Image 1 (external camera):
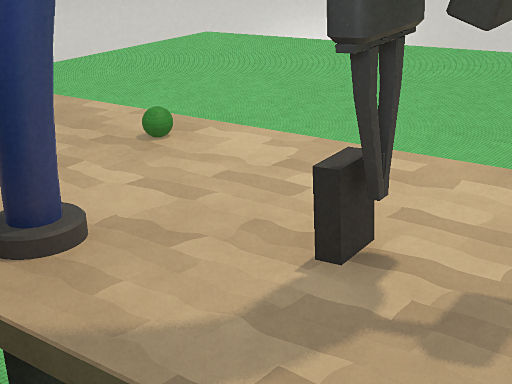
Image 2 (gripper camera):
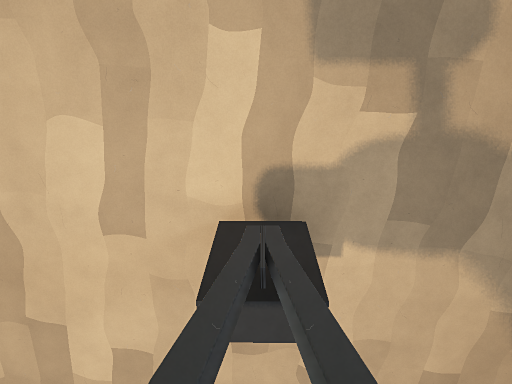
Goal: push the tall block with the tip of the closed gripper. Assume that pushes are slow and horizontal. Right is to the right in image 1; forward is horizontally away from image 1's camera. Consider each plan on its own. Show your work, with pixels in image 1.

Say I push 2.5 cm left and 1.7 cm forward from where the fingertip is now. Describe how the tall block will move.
Center of mass: [344, 204]
Path: [378, 196] to [344, 191]
The push is 5.0 cm up, and the edge of the base is 1.2 cm past the center of mass.
Tipping takes table friction over about 0.2, and most tables have more.
Answer: It starts to tip over.

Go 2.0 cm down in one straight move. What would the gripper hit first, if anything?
Path of the gripper's tip: [378, 196] to [378, 221]
Height above the table: 5.0 cm to 3.0 cm
Nothing is in the way.
Answer: Nothing

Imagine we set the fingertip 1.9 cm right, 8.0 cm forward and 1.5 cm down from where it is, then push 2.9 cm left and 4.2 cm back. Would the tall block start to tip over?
Center of mass: [344, 204]
Path: [386, 181] to [359, 199]
The push is 3.5 cm up, and the edge of the base is 2.9 cm past the center of mass.
Tipping takes table friction over about 0.8, and most tables have less.
Answer: No

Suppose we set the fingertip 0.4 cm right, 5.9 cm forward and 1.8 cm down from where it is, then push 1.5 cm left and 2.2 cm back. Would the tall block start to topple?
Center of mass: [344, 204]
Path: [372, 193] to [358, 203]
The push is 3.2 cm up, and the edge of the base is 2.9 cm past the center of mass.
Tipping takes table friction over about 0.9, and most tables have less.
Answer: No.
